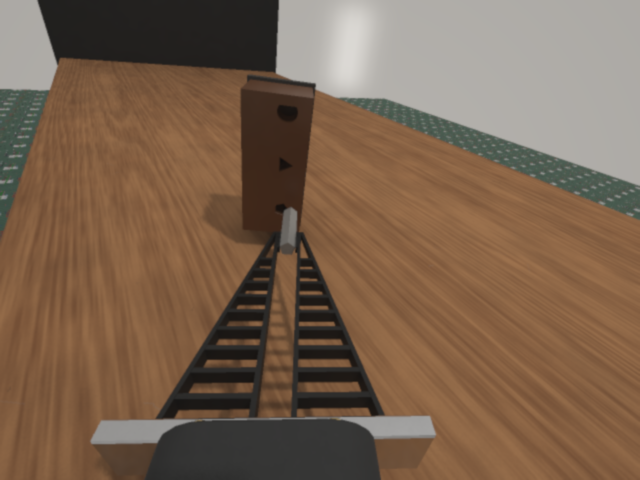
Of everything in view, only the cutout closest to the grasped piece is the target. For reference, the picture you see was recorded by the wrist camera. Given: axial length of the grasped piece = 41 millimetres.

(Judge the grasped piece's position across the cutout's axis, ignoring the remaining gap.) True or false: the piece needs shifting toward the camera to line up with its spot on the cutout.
False
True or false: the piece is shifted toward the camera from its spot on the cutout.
True
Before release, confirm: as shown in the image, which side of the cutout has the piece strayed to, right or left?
Right
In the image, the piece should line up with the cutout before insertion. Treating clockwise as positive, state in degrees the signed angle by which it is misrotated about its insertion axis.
-18°
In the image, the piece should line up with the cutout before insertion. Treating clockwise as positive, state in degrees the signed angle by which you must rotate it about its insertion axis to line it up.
+18°
